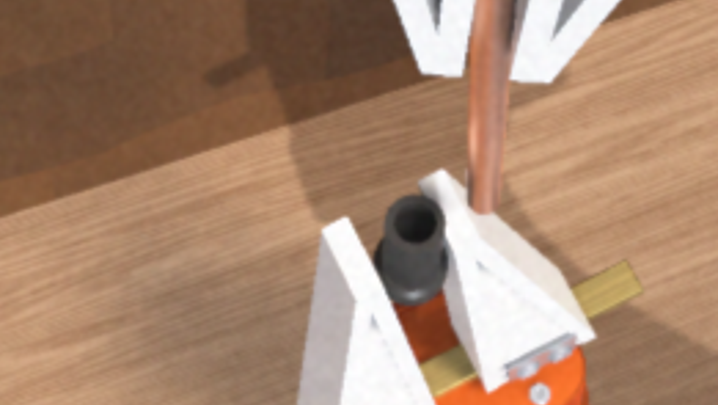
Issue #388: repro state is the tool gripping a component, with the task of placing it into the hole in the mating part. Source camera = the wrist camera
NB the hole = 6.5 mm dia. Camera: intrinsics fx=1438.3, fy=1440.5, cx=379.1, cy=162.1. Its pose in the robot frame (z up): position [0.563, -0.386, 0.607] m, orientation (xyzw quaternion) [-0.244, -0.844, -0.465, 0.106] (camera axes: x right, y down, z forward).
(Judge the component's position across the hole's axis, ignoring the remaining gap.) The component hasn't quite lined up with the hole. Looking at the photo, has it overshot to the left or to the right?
It has overshot to the right.

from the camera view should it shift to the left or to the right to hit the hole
to the left

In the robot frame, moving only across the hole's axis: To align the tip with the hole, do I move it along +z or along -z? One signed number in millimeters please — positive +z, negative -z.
-4.2

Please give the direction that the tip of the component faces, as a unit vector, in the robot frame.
[0.20, 0.96, -0.21]

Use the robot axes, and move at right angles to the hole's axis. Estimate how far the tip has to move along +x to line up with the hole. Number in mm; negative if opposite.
7.6

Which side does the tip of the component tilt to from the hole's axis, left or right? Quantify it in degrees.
3.8° right

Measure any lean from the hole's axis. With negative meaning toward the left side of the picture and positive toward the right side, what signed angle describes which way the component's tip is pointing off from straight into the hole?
+3.8°

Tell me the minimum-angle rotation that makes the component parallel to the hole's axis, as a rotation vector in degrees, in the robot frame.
[-2, 0, -3]
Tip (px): (483, 199)
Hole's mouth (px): (415, 223)
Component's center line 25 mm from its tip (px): (486, 128)
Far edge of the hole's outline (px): (419, 203)
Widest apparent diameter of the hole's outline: 43 px
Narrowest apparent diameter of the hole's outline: 40 px
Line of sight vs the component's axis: 20.8°
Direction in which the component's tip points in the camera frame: [0.05, 0.38, 0.92]
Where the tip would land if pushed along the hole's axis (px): (476, 227)
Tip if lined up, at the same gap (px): (419, 195)
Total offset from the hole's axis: 9.2 mm
